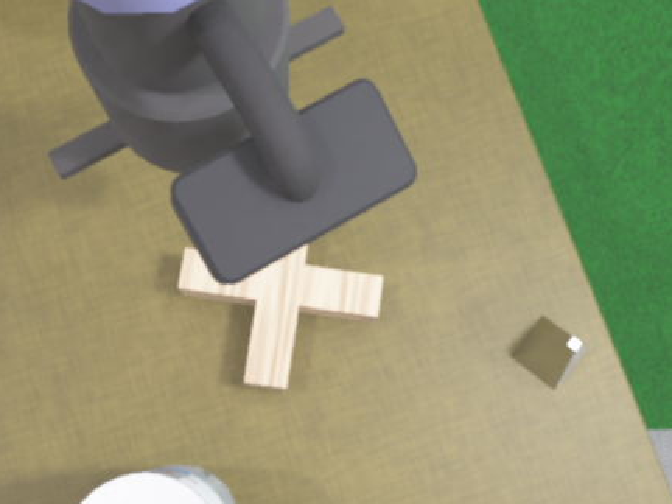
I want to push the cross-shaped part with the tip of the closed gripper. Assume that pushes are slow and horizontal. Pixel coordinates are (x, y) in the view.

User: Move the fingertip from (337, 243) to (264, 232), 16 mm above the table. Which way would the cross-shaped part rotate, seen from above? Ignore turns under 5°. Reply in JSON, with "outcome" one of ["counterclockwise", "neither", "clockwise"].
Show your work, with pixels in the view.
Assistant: In the view, it goes mostly left.
The center of mass is at (281, 286).
The push's line passes above the center of mass.
Pushing left, above the center of mass, turns it counterclockwise.
Answer: {"outcome": "counterclockwise"}
